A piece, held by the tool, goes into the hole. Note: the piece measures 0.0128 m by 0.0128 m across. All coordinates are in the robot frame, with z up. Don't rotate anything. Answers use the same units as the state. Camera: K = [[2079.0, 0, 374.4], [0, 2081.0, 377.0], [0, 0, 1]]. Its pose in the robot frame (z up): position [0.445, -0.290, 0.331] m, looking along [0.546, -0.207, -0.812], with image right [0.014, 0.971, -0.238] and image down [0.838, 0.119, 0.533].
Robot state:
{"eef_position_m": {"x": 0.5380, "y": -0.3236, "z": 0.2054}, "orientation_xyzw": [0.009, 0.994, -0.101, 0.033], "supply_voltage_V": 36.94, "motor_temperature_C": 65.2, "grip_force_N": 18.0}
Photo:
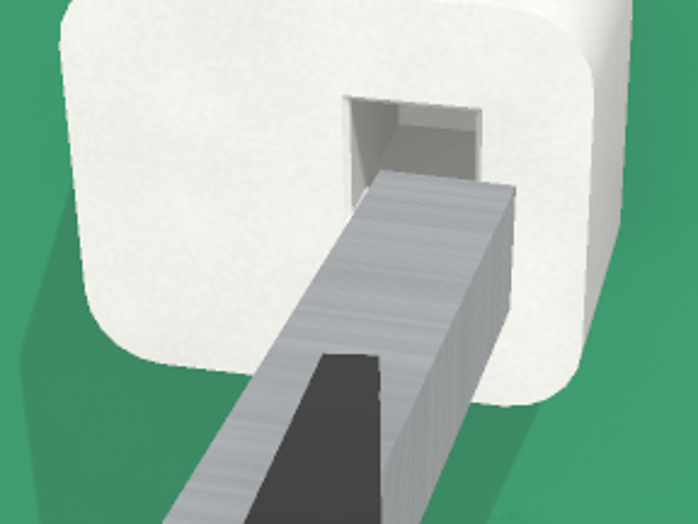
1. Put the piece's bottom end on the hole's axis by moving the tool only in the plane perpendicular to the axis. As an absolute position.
{"x": 0.5394, "y": -0.3307, "z": 0.2054}
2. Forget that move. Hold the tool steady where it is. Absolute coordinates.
{"x": 0.5380, "y": -0.3236, "z": 0.2054}
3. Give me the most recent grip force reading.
18.0 N
